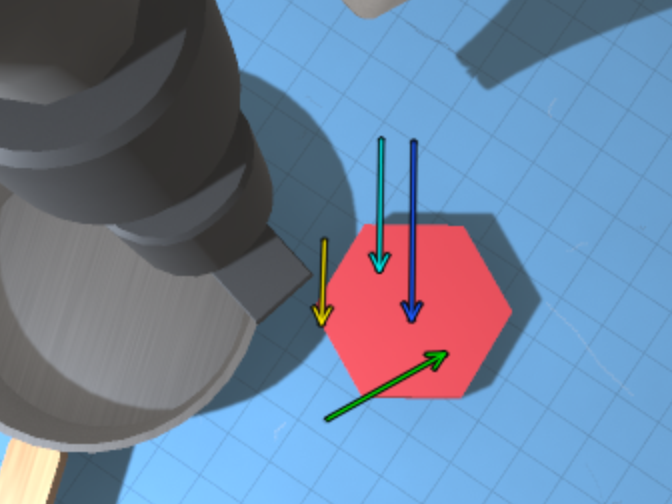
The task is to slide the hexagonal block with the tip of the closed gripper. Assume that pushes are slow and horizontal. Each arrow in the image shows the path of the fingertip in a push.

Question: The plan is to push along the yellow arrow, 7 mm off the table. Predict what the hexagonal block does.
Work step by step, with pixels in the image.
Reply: The push goes from (324, 240) to (321, 323).
In the image, it goes mostly down.
The center of mass is at (412, 312).
The push's line passes left of the center of mass.
Pushing down, left of the center of mass, turns it counterclockwise.
Answer: It slides, and turns counterclockwise by about 20° (seen from above).
